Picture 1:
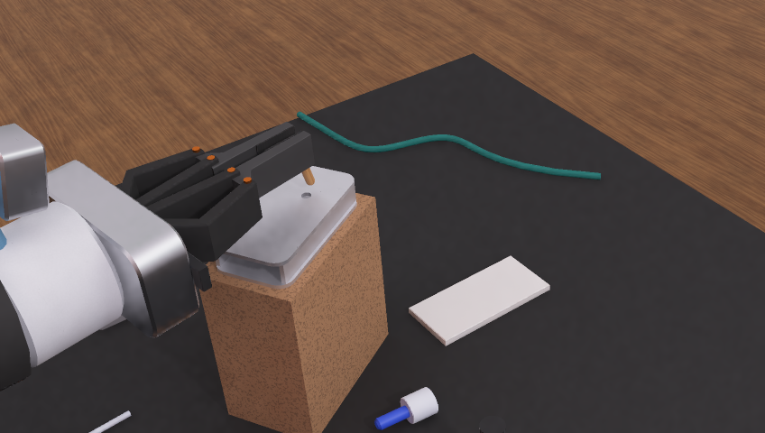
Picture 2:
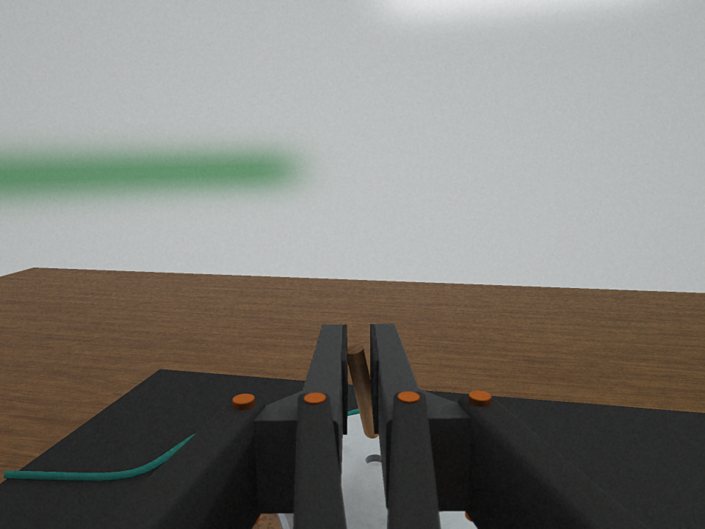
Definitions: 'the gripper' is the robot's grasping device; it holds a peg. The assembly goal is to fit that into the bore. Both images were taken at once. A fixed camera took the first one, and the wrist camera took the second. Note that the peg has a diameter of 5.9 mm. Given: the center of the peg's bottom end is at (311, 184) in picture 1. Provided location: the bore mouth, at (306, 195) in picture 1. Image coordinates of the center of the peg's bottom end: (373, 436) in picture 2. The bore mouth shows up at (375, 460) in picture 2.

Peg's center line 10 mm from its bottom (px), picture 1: (306, 171)
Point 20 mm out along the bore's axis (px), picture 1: (302, 168)
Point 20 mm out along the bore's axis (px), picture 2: (375, 404)
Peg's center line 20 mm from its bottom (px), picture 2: (362, 387)
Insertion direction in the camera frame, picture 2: [0.01, 0.98, 0.21]
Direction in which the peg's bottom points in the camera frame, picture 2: [0.19, 0.91, 0.36]
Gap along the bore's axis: 5.2 mm
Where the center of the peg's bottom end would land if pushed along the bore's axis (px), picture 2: (373, 450)
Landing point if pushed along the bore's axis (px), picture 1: (312, 191)
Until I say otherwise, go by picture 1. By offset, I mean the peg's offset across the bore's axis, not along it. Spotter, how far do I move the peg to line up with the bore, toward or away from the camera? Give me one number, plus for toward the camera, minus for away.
+3.5 mm
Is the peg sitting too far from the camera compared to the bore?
Yes
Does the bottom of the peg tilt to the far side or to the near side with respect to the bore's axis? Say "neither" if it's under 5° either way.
neither
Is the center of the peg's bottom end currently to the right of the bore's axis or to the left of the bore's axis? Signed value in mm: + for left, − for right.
-4.5
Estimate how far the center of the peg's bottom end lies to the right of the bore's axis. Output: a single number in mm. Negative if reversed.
4.5
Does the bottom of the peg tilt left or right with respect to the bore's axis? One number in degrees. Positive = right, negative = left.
13.6
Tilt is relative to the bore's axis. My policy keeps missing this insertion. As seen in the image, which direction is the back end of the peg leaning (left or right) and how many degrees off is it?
Left, 13.6 degrees
